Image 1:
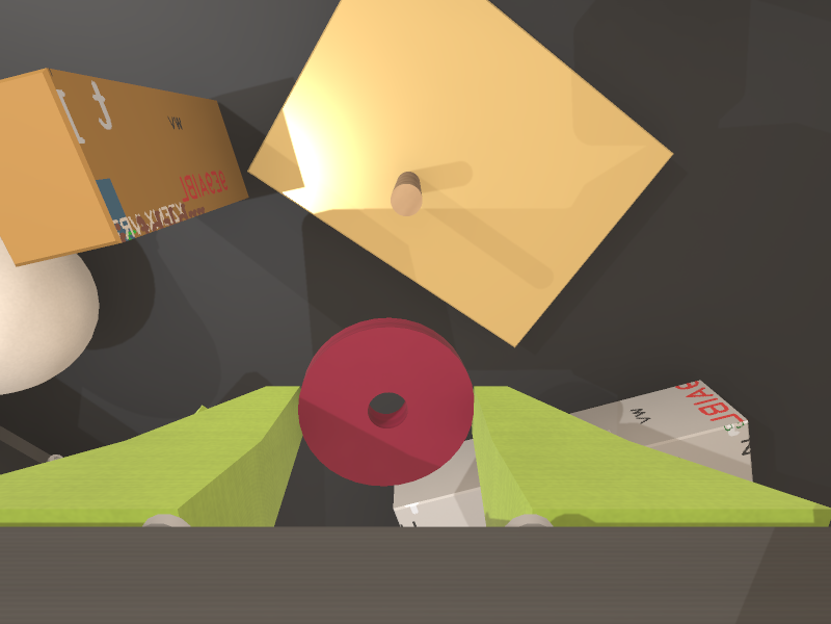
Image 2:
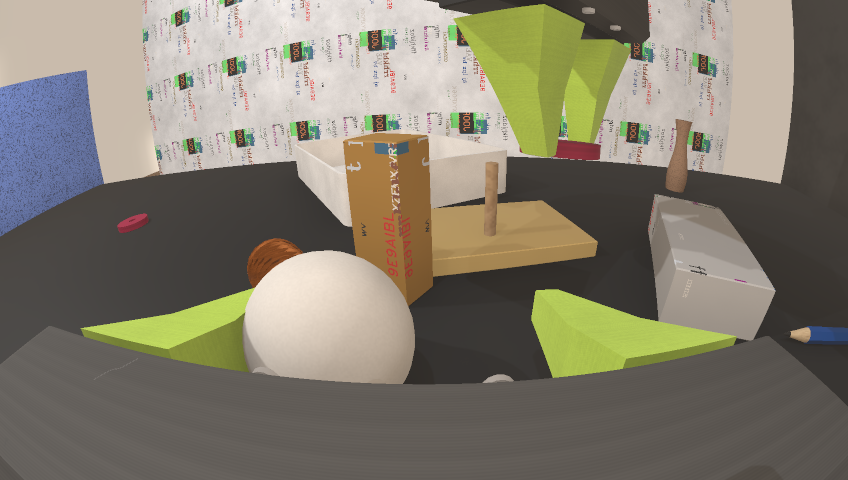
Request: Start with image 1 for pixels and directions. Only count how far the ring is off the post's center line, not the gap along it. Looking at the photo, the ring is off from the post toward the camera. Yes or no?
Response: No
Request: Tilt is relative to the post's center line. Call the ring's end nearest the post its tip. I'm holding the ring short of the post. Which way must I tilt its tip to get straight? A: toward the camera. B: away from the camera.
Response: A
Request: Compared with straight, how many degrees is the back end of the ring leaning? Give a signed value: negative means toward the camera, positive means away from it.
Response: -4°
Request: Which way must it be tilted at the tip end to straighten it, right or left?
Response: right
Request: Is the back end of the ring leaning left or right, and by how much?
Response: Right, 5°
